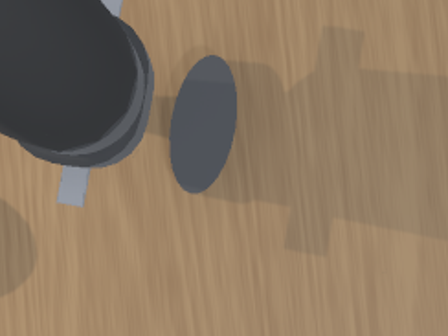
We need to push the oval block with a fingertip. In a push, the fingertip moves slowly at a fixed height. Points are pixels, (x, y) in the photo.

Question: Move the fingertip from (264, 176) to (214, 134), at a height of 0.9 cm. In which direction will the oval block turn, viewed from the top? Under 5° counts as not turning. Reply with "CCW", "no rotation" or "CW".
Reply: no rotation
